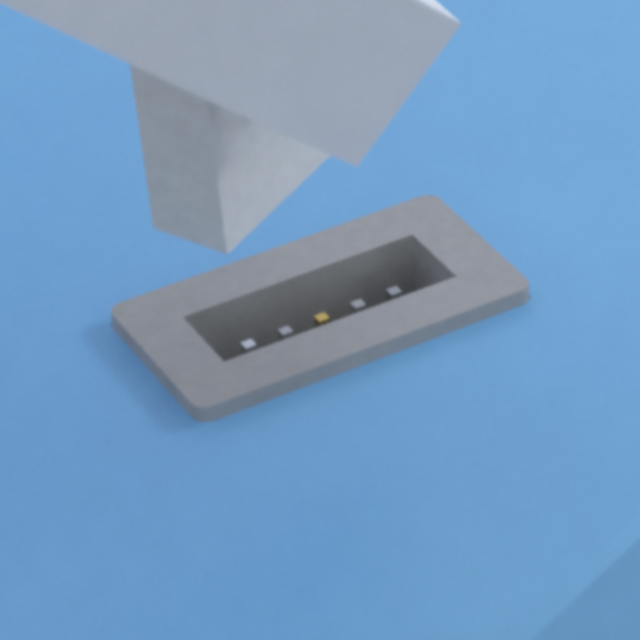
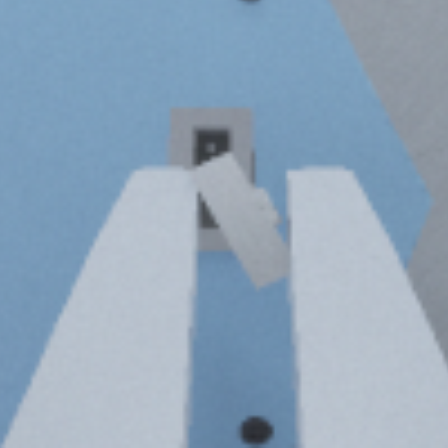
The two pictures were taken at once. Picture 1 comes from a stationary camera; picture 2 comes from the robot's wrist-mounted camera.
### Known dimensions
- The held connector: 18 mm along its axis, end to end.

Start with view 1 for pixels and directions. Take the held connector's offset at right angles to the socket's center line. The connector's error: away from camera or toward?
Toward the camera.

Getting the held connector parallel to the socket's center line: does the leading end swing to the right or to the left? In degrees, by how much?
Left, 2°

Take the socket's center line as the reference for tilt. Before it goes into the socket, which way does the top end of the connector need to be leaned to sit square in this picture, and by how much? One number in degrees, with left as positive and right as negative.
-2°

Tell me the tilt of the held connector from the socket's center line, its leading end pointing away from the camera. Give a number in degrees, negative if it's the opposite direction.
4

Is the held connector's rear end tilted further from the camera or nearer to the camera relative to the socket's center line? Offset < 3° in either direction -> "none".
Nearer

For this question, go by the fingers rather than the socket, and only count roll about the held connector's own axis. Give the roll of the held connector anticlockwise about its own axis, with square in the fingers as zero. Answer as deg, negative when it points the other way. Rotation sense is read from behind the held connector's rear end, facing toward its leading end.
28

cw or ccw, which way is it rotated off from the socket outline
ccw

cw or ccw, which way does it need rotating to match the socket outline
cw
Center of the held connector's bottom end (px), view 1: (270, 170)
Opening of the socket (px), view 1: (320, 296)
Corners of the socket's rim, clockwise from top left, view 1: (182, 316), (412, 234), (456, 276), (223, 361)
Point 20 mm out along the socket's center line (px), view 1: (301, 9)
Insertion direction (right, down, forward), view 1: [0.02, 0.83, 0.56]
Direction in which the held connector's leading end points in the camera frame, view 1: [0.05, 0.79, 0.61]
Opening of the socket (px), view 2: (211, 178)
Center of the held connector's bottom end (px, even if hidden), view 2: (240, 210)
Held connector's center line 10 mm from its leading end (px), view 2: (242, 216)
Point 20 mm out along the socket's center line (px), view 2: (202, 176)
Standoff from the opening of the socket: 13.3 mm
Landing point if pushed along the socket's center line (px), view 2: (243, 209)
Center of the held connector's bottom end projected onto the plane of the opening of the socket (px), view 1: (284, 360)

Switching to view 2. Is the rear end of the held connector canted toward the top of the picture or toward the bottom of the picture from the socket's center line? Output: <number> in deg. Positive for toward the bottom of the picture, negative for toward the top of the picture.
3

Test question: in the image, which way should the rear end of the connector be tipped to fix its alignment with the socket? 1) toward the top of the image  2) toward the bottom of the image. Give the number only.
1

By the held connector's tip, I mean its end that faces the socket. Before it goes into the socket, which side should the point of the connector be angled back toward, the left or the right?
It should be angled back toward the right.

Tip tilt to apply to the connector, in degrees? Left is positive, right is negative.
-2°
